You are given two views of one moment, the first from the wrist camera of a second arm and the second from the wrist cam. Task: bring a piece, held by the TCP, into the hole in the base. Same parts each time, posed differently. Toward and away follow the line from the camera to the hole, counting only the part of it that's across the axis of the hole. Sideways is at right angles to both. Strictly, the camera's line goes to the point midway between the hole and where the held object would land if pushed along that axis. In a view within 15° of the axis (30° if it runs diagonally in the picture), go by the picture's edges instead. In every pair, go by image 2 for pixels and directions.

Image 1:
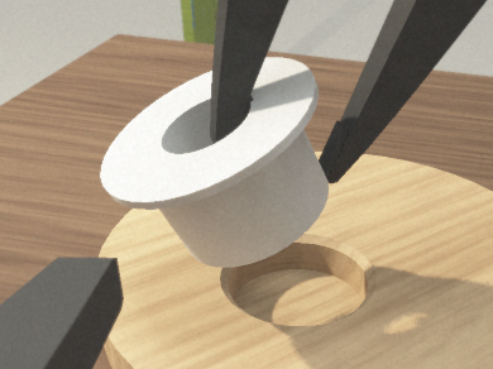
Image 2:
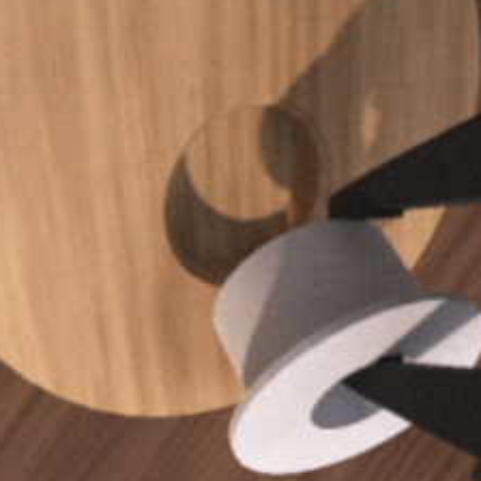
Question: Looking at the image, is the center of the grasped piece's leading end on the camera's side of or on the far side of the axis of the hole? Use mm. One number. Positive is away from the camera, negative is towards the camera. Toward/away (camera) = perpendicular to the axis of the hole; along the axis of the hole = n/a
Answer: 5.0

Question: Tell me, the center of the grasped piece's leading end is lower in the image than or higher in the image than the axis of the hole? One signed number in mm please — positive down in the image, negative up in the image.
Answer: 10.2
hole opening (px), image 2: [253, 195]

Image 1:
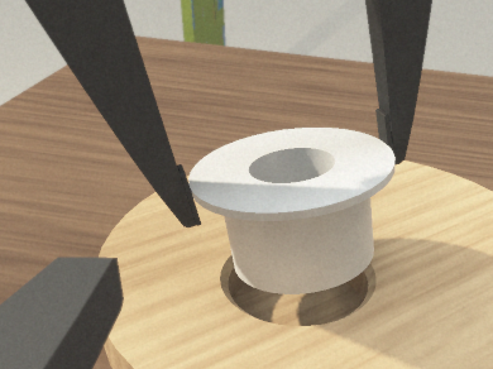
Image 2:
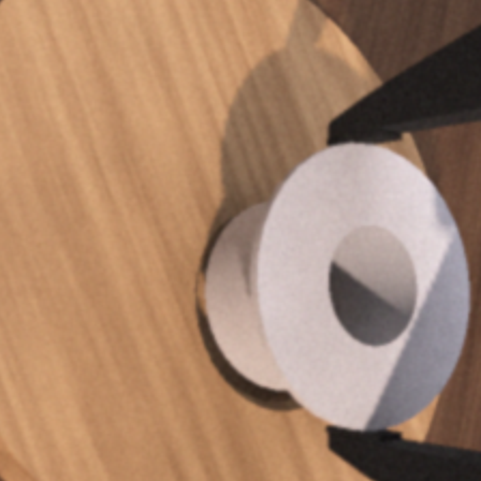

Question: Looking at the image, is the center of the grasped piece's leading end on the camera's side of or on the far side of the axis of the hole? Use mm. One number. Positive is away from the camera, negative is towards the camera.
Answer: -1.7

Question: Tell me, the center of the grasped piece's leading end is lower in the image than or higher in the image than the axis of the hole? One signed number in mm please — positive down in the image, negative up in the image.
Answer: -2.3
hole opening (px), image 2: [277, 309]
